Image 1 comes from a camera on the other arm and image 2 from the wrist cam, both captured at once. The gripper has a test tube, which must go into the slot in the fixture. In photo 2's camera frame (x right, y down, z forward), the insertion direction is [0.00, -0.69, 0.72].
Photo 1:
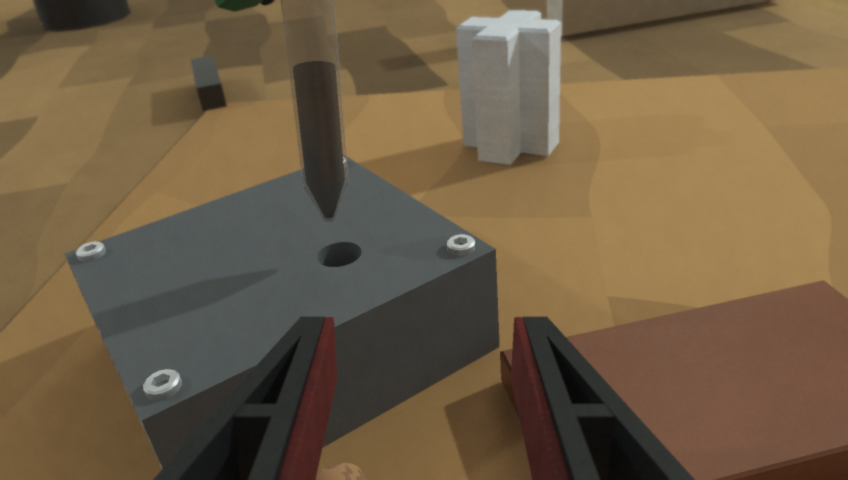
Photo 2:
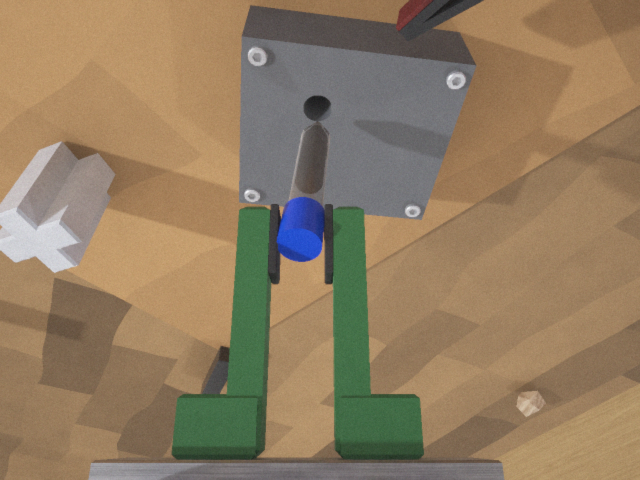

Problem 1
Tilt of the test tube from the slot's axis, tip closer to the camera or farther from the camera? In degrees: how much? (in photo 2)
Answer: Farther, 1°
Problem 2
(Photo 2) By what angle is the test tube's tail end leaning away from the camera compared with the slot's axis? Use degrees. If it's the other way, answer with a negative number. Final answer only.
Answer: -1
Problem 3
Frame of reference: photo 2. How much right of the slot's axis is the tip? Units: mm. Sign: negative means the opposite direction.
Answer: 0.1
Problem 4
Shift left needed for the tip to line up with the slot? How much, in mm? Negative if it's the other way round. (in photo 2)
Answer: 0.1
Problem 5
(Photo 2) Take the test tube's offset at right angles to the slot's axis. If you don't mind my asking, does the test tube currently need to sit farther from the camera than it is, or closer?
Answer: closer
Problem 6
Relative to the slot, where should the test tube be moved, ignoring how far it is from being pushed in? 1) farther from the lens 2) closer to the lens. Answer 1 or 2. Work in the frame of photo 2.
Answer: 2
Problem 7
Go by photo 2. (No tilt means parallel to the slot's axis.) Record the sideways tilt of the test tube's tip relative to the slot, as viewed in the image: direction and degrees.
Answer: Right, 4°
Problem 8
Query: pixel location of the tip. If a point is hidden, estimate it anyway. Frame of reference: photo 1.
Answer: (329, 219)
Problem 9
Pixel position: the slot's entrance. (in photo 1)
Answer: (339, 254)
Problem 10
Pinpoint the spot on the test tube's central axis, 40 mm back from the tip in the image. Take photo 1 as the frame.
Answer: (311, 37)
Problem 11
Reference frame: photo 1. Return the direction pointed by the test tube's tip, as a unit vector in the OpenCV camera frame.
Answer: [0.02, 0.86, 0.51]
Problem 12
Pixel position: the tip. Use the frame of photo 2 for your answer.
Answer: (317, 124)
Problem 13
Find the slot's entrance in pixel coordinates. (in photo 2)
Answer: (317, 108)
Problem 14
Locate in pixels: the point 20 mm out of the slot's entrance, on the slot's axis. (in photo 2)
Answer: (317, 139)
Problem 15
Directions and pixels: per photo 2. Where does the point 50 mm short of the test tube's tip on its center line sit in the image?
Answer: (303, 216)
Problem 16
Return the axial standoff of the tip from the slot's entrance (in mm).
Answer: 8.8 mm
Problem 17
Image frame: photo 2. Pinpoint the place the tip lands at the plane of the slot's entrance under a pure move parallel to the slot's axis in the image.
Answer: (317, 111)
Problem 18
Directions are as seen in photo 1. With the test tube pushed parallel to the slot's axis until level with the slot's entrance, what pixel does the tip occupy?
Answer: (335, 252)
